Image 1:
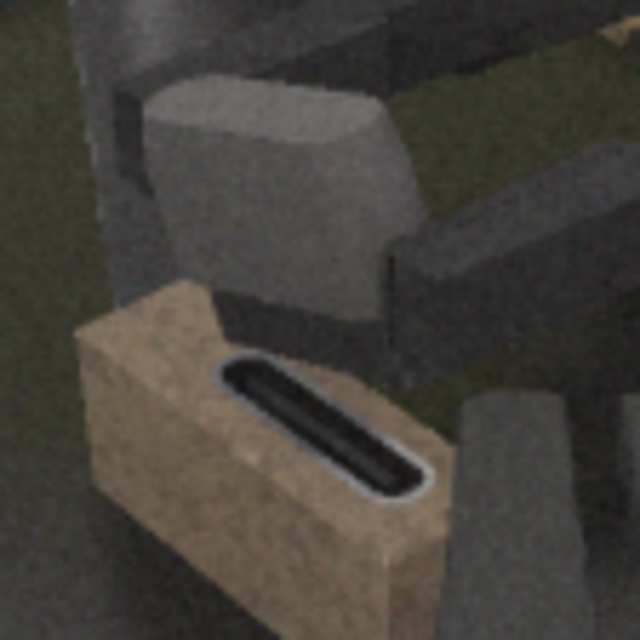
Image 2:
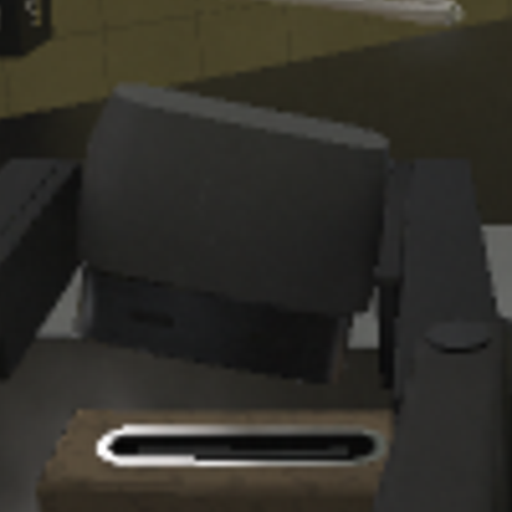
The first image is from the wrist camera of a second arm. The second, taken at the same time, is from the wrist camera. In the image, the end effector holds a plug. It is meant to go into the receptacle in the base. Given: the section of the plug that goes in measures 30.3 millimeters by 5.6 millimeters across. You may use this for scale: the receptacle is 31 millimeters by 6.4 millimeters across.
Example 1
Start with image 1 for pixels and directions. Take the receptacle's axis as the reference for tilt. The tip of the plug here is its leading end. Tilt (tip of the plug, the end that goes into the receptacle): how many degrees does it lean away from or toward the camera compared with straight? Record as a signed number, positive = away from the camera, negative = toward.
-8°
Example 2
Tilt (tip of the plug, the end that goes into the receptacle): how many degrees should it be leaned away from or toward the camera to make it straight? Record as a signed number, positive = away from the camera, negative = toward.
8°
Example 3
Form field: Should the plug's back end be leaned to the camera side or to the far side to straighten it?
The back end should be leaned 8° to the camera side.
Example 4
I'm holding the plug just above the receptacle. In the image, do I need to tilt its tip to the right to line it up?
No
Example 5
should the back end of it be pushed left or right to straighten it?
right
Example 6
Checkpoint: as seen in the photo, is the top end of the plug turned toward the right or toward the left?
left
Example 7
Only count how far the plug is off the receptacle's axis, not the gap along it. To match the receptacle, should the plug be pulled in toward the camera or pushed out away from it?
Pushed out
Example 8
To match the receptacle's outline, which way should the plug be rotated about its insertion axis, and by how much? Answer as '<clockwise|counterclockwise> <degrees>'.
clockwise 7
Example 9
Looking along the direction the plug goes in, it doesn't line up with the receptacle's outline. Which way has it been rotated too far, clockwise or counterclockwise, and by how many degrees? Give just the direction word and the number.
counterclockwise 7
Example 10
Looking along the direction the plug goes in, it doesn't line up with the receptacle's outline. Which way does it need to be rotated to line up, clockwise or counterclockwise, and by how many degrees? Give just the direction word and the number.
clockwise 7
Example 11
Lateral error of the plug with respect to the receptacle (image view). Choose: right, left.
Right
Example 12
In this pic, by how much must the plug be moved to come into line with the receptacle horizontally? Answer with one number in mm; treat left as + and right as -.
+1.3 mm
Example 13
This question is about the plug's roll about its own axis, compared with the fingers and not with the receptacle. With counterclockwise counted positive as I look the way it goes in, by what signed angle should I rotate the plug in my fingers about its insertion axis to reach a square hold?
-8°
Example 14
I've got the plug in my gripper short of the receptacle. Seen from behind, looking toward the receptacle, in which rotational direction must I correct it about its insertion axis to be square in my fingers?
Clockwise
